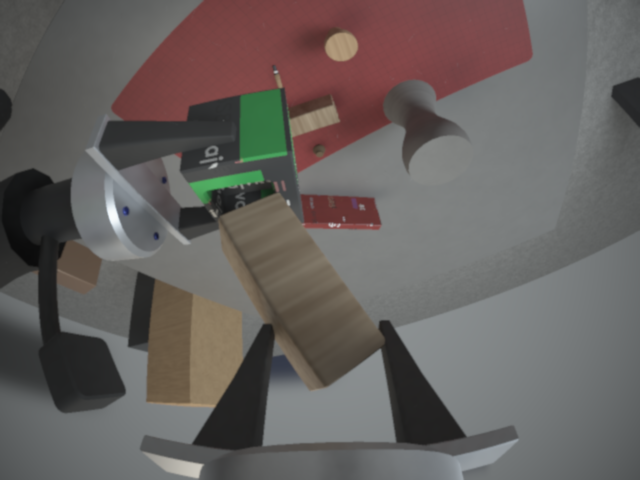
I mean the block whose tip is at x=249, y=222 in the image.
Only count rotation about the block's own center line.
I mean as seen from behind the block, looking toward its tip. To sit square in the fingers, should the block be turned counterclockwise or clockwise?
counterclockwise

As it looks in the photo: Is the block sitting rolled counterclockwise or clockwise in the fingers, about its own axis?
clockwise

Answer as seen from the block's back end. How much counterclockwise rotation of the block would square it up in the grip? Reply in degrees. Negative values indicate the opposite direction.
17

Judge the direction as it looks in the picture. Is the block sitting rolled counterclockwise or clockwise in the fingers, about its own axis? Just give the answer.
clockwise
